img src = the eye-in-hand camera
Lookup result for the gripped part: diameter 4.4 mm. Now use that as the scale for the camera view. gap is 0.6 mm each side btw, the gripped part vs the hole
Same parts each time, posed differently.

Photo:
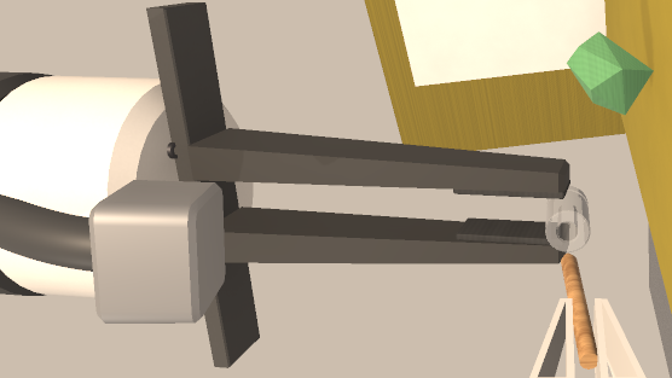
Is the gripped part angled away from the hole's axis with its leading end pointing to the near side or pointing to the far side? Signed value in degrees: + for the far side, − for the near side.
-8
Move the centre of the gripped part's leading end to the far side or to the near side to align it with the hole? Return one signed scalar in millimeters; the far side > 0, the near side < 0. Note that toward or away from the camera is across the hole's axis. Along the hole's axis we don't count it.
-4
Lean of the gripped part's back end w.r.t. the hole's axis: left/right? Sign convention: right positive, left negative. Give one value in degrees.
6
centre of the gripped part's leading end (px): (567, 256)

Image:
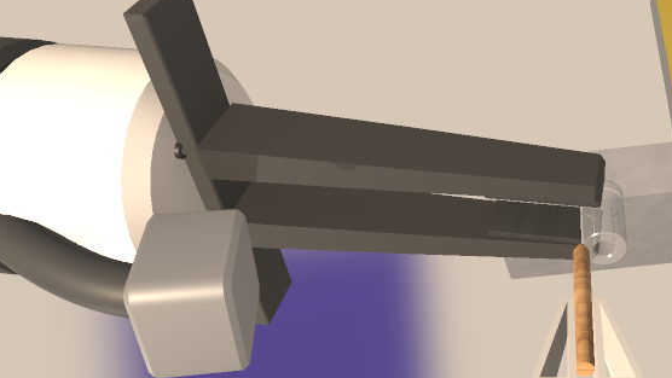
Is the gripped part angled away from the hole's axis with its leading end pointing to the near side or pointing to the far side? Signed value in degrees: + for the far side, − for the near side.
7
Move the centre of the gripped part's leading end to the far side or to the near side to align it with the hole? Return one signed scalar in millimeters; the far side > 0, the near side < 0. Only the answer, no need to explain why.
3
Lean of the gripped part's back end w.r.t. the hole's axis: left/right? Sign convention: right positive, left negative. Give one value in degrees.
0
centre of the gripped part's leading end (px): (581, 246)

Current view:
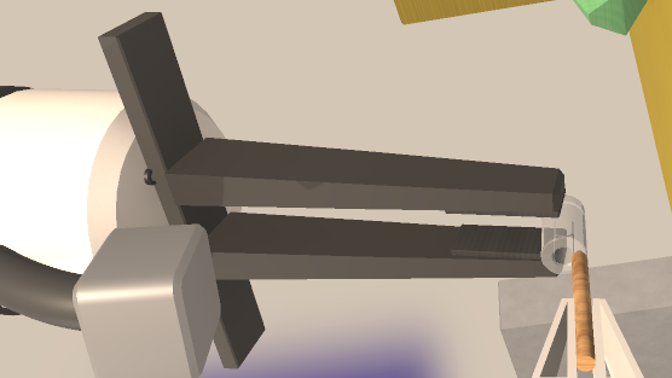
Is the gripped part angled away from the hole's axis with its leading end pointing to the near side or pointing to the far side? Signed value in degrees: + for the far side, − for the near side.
2
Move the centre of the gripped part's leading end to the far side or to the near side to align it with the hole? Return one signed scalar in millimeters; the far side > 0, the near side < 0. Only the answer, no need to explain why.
1
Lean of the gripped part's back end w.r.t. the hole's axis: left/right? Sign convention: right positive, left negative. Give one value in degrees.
1
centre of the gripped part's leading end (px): (579, 253)

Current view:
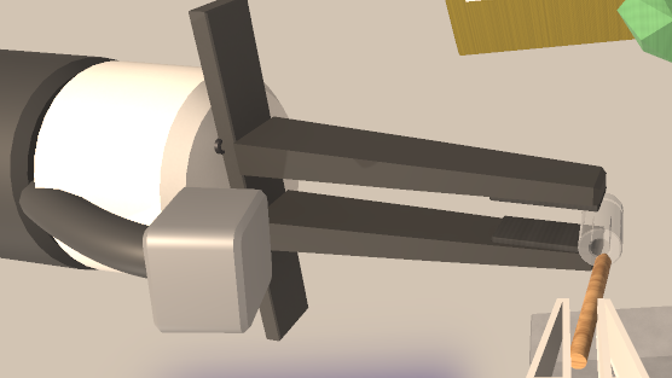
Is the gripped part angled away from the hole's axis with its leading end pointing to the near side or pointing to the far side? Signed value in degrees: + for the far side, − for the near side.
0
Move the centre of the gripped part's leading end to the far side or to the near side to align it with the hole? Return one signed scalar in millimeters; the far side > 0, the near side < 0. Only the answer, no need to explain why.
3
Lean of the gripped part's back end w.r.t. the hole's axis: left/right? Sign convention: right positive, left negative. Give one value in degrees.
-6
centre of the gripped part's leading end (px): (604, 256)

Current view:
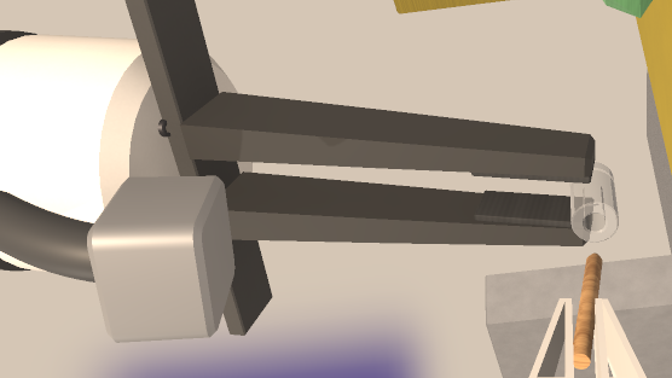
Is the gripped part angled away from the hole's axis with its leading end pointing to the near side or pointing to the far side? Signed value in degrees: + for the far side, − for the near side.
4
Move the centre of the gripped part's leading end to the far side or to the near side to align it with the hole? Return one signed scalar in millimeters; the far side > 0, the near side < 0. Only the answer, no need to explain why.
-10
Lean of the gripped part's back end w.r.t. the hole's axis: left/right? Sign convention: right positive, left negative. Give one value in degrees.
-6
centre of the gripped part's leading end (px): (595, 256)

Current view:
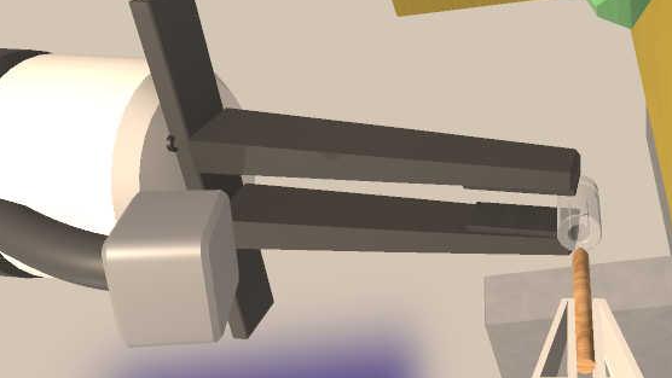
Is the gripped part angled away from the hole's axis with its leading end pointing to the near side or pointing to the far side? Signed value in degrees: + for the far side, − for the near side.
0
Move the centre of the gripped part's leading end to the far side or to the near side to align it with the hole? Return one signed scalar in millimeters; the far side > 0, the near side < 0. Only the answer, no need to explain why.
0
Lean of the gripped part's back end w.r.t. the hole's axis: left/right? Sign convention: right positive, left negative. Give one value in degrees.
0
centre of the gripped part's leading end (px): (580, 250)

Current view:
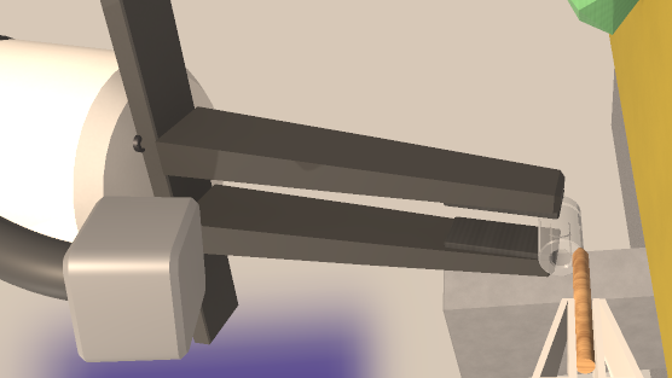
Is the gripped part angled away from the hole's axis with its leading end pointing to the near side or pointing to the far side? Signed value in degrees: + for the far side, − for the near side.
1
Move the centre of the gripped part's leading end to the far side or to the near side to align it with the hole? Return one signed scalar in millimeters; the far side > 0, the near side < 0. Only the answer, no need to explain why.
4
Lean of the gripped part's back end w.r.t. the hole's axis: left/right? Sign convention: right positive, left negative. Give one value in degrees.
-1
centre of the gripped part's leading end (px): (580, 250)

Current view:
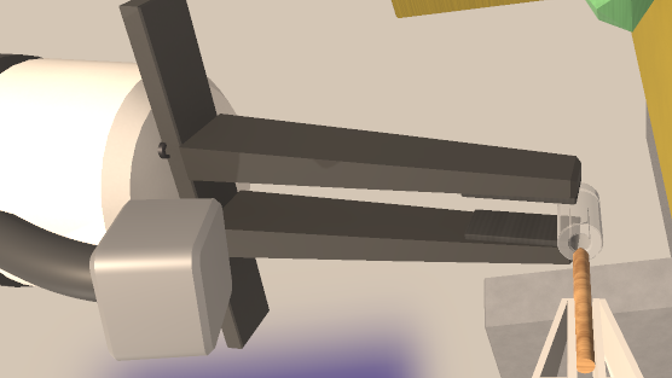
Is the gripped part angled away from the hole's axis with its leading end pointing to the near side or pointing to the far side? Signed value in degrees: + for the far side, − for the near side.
0
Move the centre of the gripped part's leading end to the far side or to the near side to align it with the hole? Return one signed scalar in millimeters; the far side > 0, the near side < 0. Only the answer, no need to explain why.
0
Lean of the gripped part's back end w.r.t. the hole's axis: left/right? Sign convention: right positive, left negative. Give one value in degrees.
0
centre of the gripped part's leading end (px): (580, 250)
